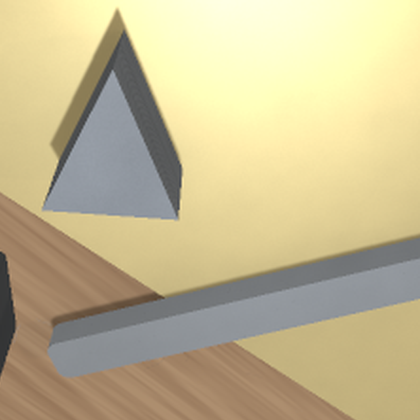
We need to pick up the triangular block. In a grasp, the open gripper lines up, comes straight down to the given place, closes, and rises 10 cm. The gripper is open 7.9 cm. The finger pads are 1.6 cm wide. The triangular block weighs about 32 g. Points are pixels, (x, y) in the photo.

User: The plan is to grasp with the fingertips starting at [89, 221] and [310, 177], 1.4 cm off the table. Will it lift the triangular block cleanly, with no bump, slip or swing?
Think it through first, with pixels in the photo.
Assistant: Way in: clear.
The fingers overlap it by 1.6 cm from their tips.
They only catch its edge, so the first finger pushes it aside.
Answer: No
